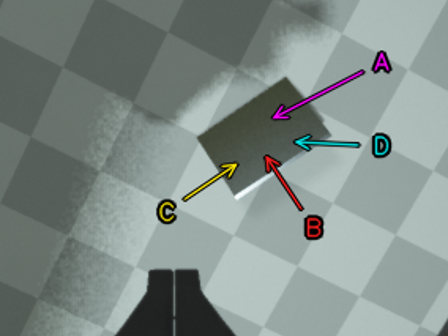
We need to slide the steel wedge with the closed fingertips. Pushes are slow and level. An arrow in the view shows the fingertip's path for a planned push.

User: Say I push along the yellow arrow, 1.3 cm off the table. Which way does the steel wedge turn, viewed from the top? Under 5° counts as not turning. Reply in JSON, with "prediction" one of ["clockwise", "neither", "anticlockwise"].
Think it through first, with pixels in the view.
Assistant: The push goes from (184, 199) to (235, 164).
In the view, it goes mostly right.
The center of mass is at (265, 143).
The push's line passes through the center of mass.
Pushing right, through the center of mass, slides it with almost no turn.
Answer: {"prediction": "neither"}
